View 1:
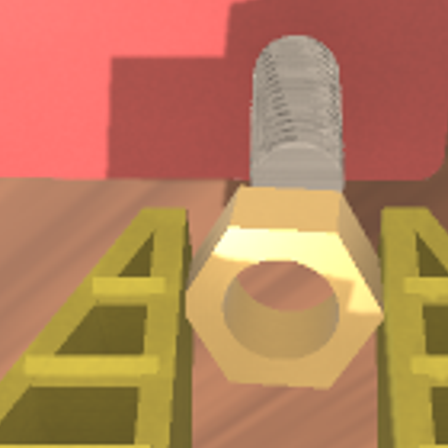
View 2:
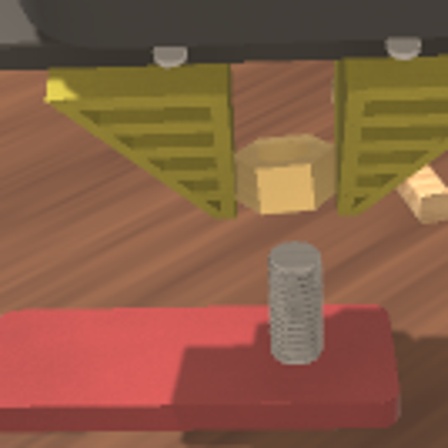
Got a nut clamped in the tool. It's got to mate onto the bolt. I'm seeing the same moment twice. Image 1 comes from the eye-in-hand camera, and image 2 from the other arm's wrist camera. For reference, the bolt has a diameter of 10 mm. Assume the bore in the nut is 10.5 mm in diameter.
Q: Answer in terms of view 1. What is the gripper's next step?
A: Swing the nut's back end 4° right and 11° away from the camera, pivoting on its leading end. Move the nut 1 mm right. Then push it straight on.
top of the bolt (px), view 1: [297, 183]
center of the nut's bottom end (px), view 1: [288, 264]
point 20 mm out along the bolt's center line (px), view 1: [298, 316]
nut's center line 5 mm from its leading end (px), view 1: [284, 290]
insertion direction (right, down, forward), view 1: [0.00, -0.68, 0.74]
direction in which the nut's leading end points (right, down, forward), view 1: [0.08, -0.53, 0.85]
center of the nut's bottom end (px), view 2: [288, 196]
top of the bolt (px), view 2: [294, 255]
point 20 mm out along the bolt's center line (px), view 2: [292, 160]
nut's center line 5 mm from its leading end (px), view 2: [285, 169]
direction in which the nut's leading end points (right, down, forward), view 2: [0.13, 0.94, 0.32]
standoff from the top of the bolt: 13 mm
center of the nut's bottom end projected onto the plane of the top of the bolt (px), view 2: [289, 255]
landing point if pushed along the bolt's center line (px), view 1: [288, 184]
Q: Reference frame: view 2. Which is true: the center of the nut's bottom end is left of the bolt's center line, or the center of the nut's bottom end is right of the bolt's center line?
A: left
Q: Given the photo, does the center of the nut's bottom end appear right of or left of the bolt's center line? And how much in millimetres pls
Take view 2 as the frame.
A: left, 1 mm
